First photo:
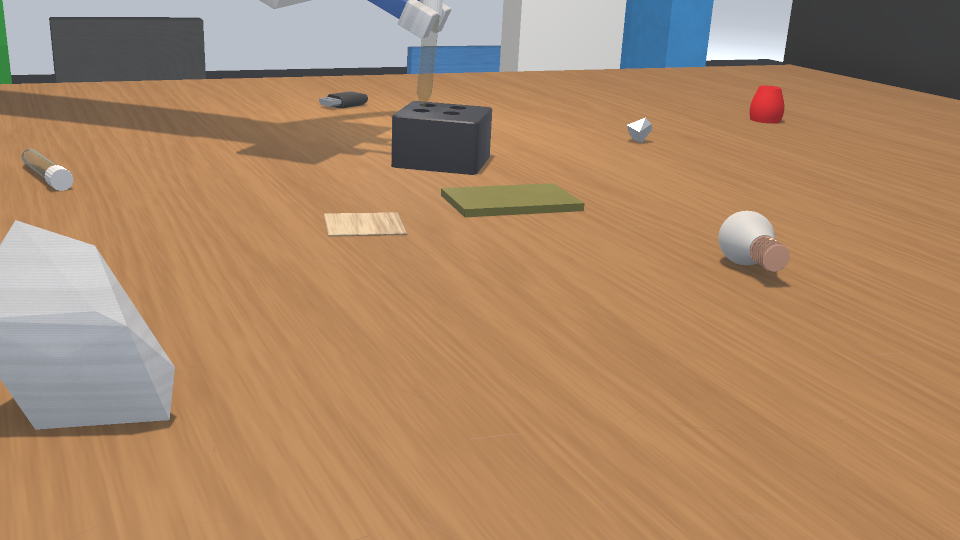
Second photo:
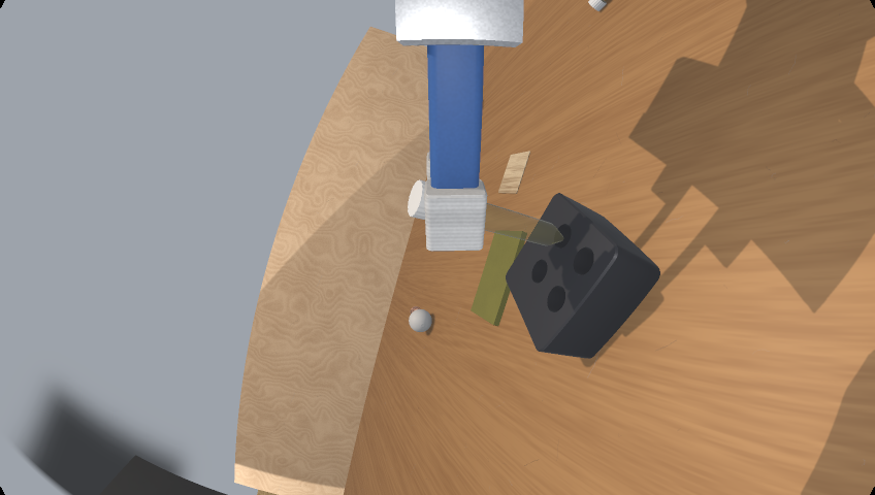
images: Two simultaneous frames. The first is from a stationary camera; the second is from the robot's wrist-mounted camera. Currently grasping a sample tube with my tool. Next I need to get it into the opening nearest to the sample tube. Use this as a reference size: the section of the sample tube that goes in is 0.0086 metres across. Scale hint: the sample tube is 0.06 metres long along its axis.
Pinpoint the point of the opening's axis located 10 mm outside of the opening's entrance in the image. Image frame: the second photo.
[543, 227]

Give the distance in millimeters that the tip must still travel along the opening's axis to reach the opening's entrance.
1.7 mm

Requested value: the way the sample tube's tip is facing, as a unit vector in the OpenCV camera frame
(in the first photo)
[-0.11, 0.98, 0.18]

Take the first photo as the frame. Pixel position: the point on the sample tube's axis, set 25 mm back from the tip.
[427, 62]

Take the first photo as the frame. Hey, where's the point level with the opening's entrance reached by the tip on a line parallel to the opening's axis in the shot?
[422, 109]

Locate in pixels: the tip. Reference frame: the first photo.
[422, 106]

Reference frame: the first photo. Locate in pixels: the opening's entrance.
[421, 110]

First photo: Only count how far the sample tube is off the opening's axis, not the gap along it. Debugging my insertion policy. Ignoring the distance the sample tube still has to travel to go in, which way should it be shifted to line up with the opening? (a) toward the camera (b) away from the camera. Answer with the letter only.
a

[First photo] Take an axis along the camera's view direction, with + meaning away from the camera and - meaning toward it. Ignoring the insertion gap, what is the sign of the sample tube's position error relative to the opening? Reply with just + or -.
+

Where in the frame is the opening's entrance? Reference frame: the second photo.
[562, 236]

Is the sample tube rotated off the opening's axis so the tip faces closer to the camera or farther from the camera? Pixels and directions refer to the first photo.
closer

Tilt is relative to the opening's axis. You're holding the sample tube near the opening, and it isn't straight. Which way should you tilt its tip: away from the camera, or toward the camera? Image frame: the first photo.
away

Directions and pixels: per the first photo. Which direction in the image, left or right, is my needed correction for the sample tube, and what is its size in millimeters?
Left, 0.8 mm

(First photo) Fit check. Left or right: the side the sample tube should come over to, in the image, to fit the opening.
Left

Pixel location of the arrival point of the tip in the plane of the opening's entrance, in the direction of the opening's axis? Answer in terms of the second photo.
[564, 239]

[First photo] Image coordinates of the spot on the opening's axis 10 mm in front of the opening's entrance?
[421, 92]

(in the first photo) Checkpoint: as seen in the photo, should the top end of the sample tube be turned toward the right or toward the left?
left

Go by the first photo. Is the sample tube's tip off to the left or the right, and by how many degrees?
The left, 4°

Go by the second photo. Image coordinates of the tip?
[561, 238]

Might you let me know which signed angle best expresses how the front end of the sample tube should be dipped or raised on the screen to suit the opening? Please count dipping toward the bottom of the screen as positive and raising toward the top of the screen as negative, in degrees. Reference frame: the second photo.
+5°
